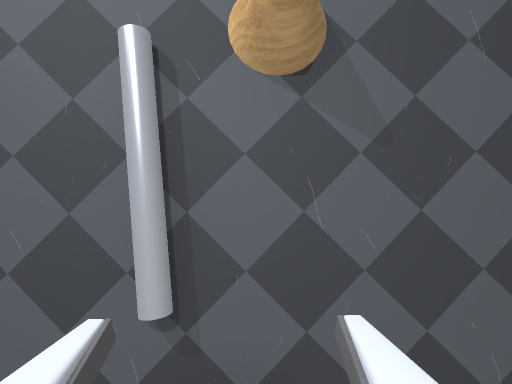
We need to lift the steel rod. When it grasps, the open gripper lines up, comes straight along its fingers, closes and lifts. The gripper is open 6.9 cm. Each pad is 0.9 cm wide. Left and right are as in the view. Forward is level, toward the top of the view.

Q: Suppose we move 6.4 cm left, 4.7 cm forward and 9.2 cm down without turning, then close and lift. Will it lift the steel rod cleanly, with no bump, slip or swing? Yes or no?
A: Yes
